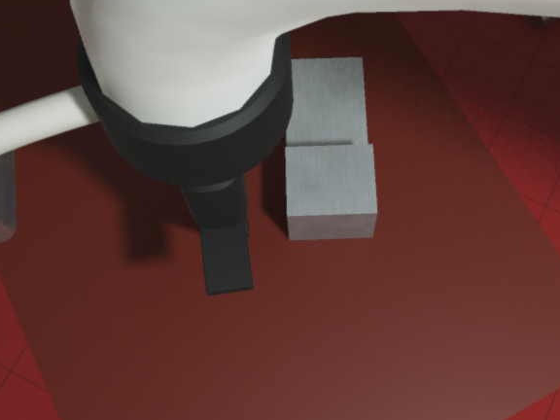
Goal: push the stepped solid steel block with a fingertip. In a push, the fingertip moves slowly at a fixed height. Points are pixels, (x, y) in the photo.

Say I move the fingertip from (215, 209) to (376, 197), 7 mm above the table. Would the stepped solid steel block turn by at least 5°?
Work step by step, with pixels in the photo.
In the photo, it goes mostly right.
The center of mass is at (328, 168). Projected to the push's height, it's at (328, 174).
The push's line passes below the center of mass.
Pushing right, below the center of mass, turns it counterclockwise.
Answer: Yes
